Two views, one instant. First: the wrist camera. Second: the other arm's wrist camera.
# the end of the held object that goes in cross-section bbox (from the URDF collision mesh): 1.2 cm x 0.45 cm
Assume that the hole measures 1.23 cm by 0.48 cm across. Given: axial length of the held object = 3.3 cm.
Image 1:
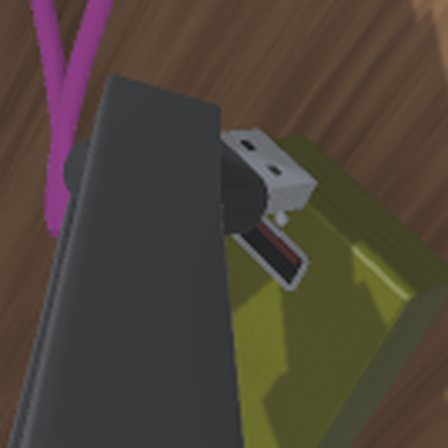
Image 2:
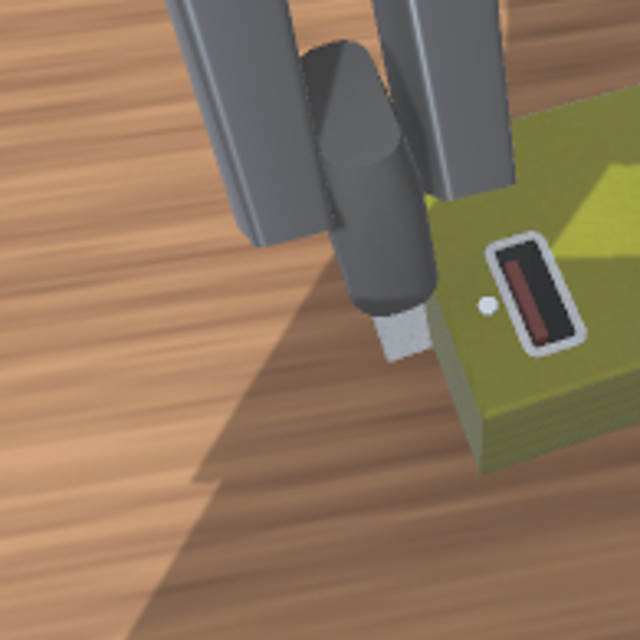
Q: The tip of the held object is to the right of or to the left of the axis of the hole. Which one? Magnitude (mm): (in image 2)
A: Left, 14 mm
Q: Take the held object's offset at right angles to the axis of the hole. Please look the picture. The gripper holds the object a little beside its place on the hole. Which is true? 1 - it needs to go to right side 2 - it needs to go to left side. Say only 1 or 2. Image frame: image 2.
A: 1
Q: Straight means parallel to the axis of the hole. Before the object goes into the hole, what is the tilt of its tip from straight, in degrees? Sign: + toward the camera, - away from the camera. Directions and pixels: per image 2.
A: -2°
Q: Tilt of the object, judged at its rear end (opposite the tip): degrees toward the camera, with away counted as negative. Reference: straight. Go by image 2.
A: 2°
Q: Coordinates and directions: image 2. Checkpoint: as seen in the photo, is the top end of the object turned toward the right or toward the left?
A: left
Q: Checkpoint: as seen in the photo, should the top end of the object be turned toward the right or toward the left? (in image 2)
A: right
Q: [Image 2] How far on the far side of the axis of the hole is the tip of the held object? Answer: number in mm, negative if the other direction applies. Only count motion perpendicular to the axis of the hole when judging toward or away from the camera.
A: -5
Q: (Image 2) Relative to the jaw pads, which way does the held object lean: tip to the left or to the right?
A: Right
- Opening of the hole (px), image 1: [268, 245]
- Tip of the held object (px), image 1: [280, 168]
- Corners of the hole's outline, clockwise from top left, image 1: [247, 206], [303, 260], [290, 285], [235, 231]
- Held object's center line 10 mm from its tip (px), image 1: [232, 174]
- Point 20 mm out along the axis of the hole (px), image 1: [169, 275]
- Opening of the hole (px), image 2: [534, 292]
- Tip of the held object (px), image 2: [392, 303]
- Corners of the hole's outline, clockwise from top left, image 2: [493, 251], [535, 238], [577, 335], [534, 349]
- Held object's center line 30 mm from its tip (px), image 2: [351, 124]
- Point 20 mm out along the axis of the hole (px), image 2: [543, 180]
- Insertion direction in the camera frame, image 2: [-0.02, 0.66, 0.75]
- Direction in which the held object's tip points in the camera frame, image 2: [0.06, 0.63, 0.77]
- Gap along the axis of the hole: 6 mm
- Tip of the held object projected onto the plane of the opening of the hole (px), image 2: [394, 336]
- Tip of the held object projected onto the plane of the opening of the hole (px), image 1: [311, 161]
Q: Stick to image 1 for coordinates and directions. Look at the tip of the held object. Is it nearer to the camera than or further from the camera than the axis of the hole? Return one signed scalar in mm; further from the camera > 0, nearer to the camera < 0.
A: -12
